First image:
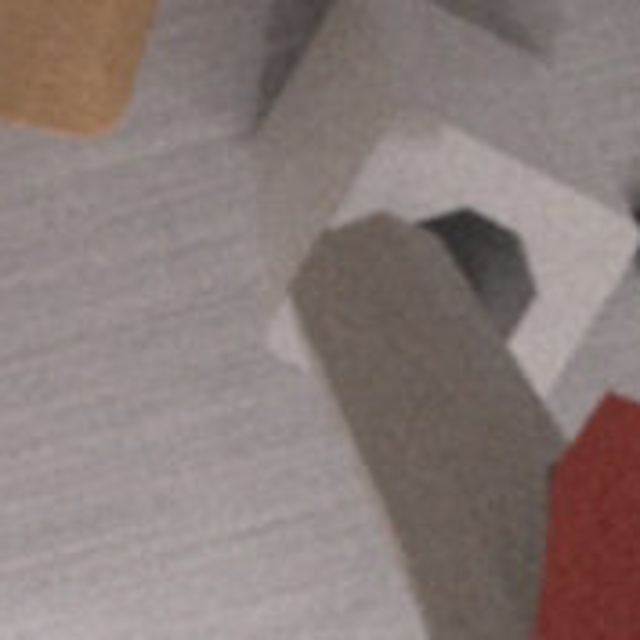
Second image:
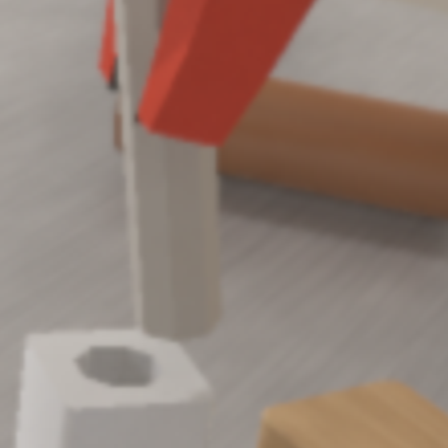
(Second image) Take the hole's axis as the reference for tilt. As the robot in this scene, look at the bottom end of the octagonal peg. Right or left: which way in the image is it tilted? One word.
right

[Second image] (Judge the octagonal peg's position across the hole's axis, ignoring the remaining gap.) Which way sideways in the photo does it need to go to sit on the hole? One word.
left

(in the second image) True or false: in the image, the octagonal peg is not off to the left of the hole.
True

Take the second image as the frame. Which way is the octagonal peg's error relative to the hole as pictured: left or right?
Right

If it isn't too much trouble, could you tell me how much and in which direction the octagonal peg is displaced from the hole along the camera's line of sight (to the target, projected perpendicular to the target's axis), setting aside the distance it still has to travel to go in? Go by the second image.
4 mm away from the camera

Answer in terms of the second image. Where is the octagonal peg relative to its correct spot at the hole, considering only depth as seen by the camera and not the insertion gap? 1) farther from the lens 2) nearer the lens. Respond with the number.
1

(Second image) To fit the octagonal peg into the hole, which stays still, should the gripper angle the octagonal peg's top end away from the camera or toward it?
Angle the top end 6 degrees away from the camera.
